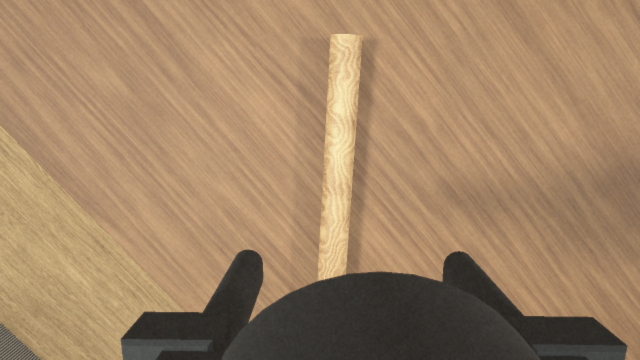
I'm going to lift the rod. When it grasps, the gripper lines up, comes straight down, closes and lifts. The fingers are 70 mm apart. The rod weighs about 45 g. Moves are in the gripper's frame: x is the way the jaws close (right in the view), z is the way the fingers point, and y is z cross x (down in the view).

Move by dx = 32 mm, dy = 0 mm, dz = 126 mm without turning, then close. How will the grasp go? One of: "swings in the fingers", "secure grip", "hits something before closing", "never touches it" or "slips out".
hits something before closing

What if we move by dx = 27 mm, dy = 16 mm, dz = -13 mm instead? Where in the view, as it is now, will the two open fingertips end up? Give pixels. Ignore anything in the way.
(333, 325) and (524, 327)

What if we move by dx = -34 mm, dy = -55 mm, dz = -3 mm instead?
(164, 129) and (360, 130)
